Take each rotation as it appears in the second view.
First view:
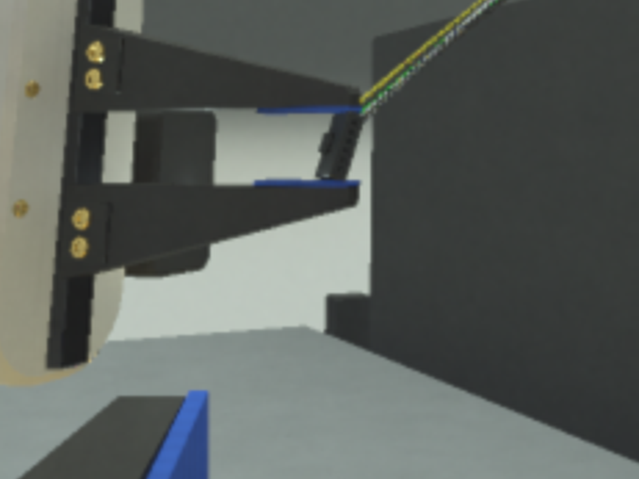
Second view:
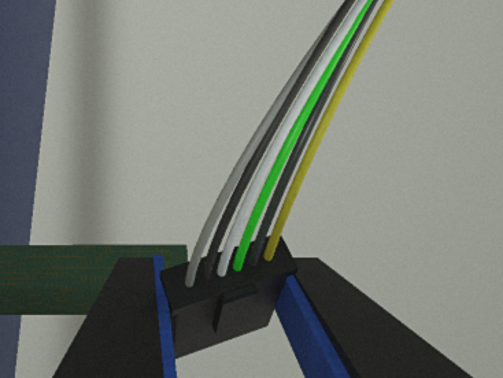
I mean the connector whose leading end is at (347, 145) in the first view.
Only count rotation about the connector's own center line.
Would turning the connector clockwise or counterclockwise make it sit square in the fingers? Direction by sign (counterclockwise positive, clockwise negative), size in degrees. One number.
-17
